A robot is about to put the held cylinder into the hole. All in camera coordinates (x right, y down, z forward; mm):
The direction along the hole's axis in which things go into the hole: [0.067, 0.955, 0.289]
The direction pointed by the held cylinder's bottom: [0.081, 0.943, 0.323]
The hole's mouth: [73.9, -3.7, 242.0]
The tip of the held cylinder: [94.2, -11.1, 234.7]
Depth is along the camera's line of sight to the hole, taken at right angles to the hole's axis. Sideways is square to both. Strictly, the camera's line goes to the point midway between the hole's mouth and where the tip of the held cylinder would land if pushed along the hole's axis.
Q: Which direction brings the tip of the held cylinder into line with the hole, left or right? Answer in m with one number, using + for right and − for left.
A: -0.0213
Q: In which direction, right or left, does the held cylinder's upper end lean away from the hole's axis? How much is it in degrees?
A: 0°
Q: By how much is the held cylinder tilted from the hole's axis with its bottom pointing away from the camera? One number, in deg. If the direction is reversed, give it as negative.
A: 2
